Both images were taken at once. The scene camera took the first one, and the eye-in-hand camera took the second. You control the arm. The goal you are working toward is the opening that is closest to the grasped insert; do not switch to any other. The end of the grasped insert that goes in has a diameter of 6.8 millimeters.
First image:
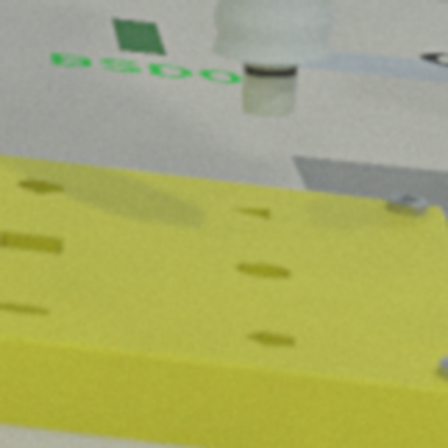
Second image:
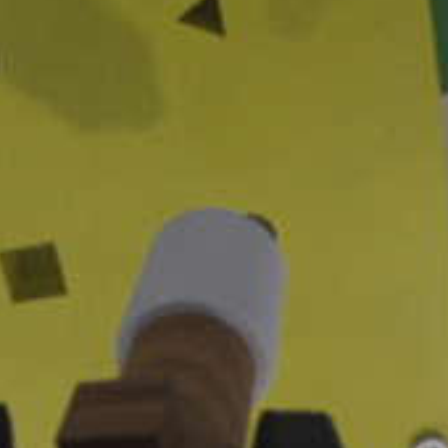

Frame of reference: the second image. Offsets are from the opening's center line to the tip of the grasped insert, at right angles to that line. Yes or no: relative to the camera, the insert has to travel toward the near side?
No
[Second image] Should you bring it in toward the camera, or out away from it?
Out away from it
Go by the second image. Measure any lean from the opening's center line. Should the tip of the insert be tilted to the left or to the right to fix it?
The tip should be tilted to the left.
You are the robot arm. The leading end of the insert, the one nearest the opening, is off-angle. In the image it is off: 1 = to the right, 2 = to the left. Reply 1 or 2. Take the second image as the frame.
1
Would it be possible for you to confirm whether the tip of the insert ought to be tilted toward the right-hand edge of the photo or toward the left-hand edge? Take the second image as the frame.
It ought to be tilted toward the left-hand edge.
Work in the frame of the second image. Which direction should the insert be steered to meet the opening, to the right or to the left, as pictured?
It should be steered to the right.
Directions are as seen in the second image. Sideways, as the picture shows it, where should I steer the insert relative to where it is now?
Further right
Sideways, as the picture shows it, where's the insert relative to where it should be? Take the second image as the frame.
Too far left
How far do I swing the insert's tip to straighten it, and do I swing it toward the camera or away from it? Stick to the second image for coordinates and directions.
1.9°, away from the camera
